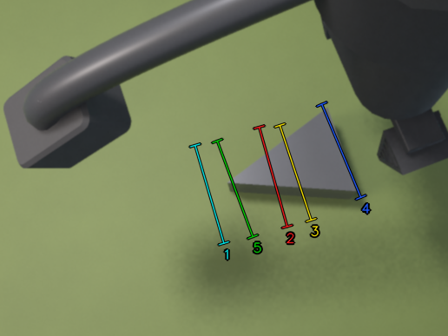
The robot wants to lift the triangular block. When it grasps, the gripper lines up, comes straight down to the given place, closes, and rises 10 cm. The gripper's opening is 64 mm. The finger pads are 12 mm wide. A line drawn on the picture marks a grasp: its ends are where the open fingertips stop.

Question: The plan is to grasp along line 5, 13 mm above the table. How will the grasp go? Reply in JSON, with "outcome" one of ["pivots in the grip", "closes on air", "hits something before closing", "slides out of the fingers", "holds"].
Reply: {"outcome": "holds"}
